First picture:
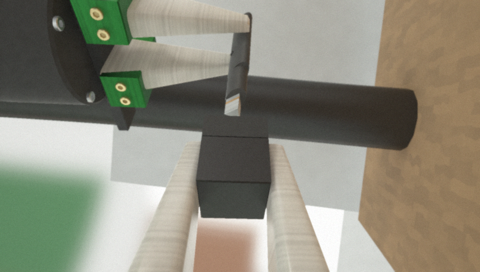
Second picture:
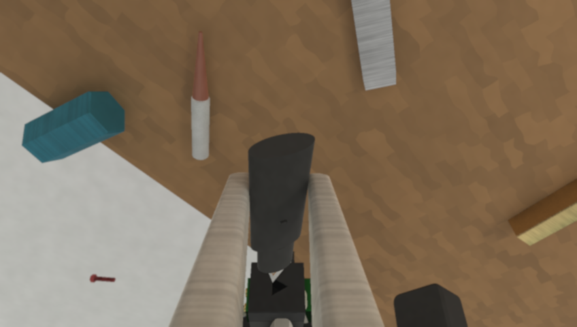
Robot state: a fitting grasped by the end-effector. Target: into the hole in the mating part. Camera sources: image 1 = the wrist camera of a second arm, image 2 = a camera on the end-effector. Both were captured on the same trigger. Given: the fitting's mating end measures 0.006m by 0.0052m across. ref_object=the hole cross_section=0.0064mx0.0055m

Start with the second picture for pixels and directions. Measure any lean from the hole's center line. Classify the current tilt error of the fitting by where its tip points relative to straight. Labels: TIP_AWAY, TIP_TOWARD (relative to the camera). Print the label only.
TIP_TOWARD
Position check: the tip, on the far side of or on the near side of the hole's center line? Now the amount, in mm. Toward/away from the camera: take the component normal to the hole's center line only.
1 mm to the near side
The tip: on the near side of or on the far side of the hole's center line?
Near side
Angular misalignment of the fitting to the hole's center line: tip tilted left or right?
Left
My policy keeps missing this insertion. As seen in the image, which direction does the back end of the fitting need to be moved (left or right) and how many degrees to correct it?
Left, 1.9 degrees
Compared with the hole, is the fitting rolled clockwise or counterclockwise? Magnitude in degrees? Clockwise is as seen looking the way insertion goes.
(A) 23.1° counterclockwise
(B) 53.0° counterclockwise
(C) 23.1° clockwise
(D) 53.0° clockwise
A
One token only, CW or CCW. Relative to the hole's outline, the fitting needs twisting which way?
CW
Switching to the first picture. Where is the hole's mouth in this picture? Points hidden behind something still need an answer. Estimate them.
[235, 137]
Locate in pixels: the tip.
[234, 114]
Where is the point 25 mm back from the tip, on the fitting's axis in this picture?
[238, 70]
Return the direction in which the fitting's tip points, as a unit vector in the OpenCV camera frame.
[-0.05, 0.77, -0.64]
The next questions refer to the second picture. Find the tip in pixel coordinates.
[274, 273]
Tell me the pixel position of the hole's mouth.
[277, 286]
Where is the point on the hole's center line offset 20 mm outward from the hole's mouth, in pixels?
[277, 260]
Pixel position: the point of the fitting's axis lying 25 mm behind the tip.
[276, 231]
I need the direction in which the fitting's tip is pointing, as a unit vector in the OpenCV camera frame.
[-0.07, 0.69, 0.72]
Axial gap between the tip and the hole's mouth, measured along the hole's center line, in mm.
12 mm
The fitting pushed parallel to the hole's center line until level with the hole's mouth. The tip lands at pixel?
[274, 287]
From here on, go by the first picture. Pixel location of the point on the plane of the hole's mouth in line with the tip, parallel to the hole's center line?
[232, 139]
